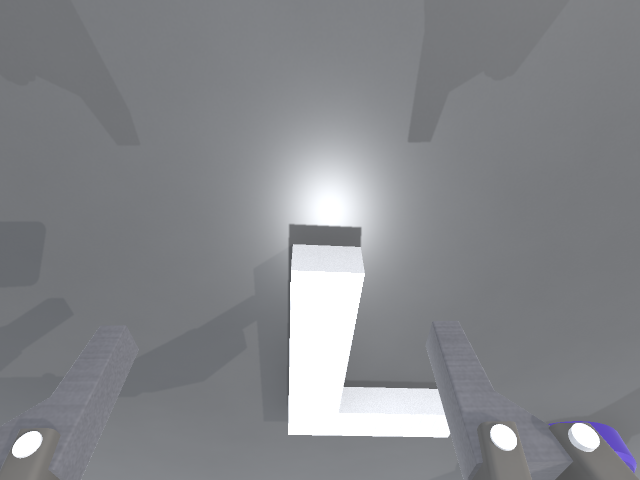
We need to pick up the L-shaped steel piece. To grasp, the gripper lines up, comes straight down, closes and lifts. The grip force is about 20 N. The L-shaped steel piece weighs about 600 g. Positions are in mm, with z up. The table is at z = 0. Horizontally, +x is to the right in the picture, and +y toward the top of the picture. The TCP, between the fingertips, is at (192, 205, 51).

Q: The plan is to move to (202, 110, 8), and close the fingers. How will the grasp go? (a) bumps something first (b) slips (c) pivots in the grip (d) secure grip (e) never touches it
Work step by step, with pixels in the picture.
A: Open fingertips: (244, 384) and (394, 381)
Their height above the table: 8 mm
Way in: clear.
The fingers overlap it by 7 mm from their tips.
Width at the pads: 26 mm
Once gripped, the pads press on it head-on.
Weight: about 600 g
Center of mass: (346, 379), 15 mm horizontally from the middle of where it's gripped
The pads can hold that.
Answer: d
